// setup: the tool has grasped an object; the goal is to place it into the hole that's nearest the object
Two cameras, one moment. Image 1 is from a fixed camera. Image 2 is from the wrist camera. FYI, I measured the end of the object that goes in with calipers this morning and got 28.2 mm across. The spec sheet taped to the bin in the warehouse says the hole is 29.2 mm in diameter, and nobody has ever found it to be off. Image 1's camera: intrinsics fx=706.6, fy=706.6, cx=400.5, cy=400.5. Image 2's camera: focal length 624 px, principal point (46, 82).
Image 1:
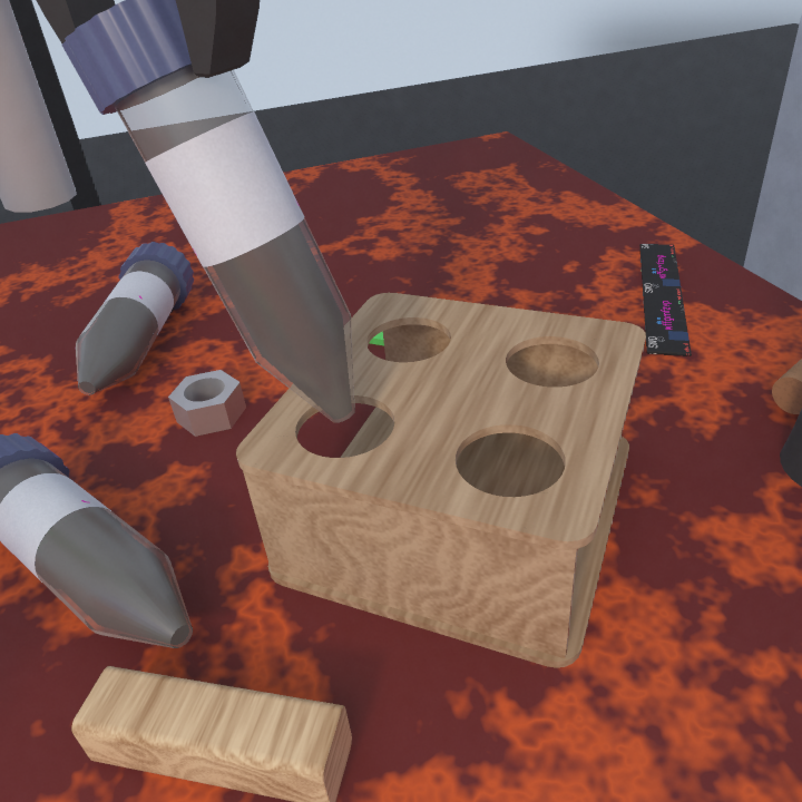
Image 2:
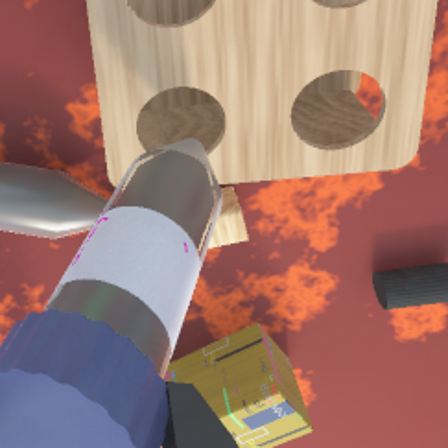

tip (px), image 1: (343, 415)
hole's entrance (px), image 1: (345, 424)
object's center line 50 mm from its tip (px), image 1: (259, 253)
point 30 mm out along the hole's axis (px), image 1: (331, 337)
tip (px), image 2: (192, 148)
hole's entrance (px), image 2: (180, 126)
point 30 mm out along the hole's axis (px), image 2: (195, 179)
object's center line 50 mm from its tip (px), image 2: (147, 245)
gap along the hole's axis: 7.1 mm
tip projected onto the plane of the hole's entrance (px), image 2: (189, 136)
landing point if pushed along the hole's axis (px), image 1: (346, 435)

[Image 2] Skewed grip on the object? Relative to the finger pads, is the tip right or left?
right

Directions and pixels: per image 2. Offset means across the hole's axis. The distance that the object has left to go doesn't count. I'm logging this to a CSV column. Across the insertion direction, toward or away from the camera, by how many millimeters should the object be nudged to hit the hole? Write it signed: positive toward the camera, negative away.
4.6

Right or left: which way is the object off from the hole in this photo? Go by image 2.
It's off to the right.

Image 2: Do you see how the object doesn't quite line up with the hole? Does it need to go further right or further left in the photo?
It needs to go further left.

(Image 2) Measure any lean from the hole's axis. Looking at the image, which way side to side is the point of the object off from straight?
Right

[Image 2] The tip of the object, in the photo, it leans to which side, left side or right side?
right
